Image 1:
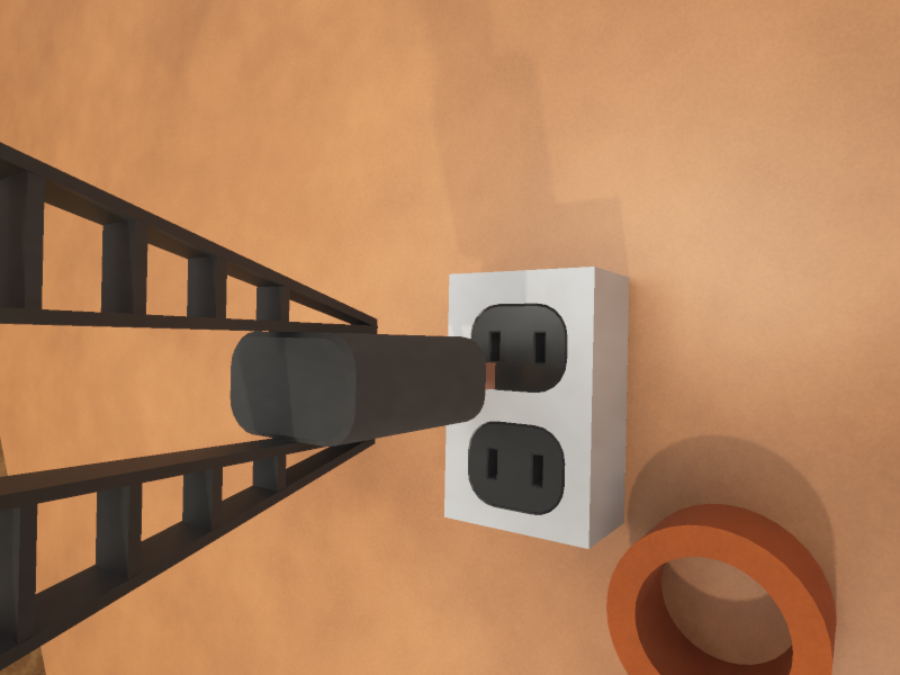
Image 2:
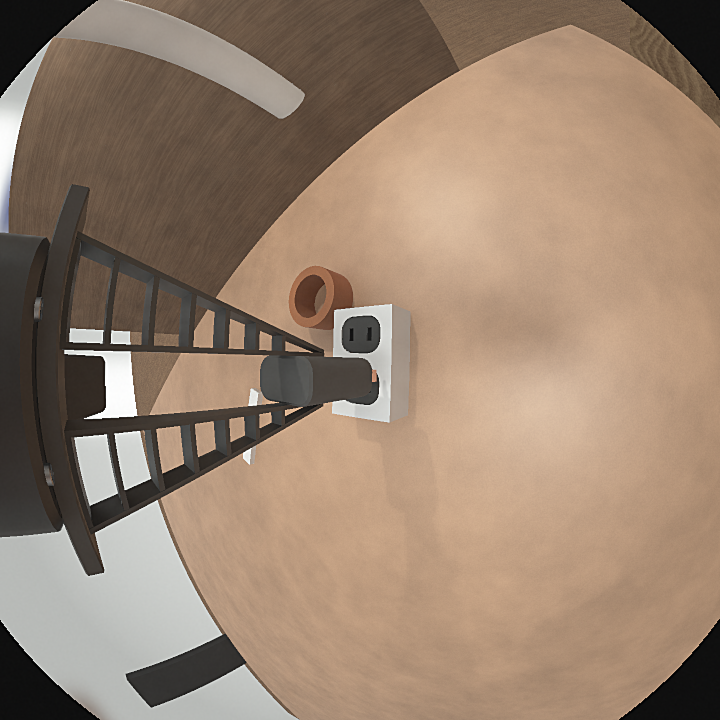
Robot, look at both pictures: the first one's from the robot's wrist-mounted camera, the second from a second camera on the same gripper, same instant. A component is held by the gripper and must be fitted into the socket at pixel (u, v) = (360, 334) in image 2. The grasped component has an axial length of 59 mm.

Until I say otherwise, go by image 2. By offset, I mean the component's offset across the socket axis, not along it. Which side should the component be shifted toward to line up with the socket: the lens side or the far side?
the far side
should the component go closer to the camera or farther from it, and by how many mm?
farther from the camera, 9.7 mm
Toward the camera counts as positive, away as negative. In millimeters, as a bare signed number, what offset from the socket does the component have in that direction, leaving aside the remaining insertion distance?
9.7
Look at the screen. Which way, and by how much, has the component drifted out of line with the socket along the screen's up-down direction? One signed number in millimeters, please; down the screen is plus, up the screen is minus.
+22.7 mm
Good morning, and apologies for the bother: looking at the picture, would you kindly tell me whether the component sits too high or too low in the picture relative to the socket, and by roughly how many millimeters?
Too low, by 22.7 mm
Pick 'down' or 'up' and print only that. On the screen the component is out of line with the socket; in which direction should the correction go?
up
